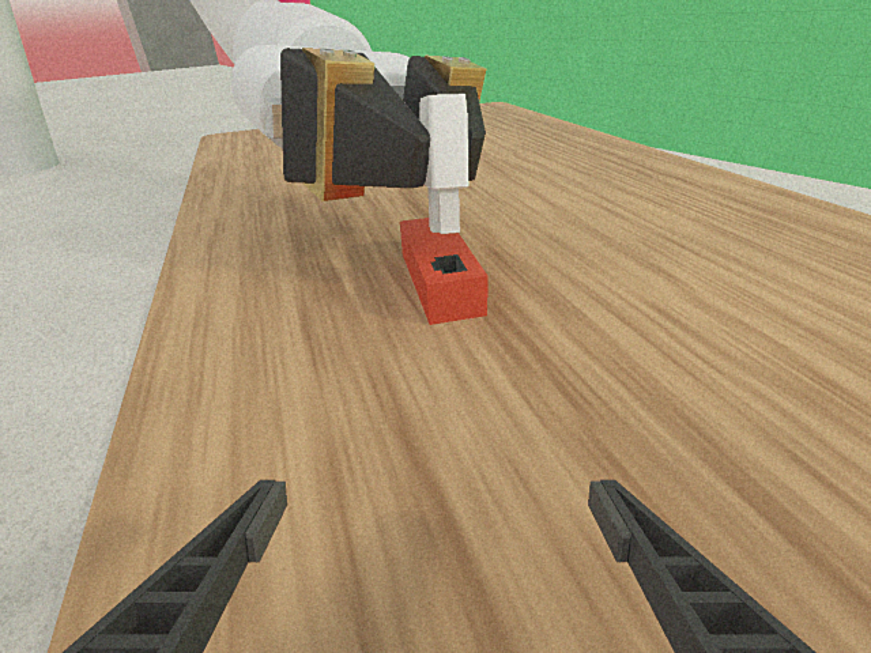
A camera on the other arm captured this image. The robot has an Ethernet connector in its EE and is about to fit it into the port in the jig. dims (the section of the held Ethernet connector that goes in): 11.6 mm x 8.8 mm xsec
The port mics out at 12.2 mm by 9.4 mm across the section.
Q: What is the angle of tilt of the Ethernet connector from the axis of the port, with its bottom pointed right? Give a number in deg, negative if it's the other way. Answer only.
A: 0
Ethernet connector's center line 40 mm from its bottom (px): (442, 105)
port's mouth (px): (450, 264)
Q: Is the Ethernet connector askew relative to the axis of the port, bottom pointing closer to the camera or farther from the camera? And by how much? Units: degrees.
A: closer, 11°
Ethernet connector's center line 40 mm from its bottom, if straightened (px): (442, 107)
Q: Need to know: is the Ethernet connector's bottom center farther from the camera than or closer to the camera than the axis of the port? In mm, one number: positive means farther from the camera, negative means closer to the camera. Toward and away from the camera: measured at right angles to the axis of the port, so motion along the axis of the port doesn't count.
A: 4.4
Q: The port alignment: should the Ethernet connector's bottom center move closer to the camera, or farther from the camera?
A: closer
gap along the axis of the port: 11.0 mm
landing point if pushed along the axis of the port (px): (447, 258)
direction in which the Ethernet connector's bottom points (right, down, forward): [0.04, 0.92, 0.38]
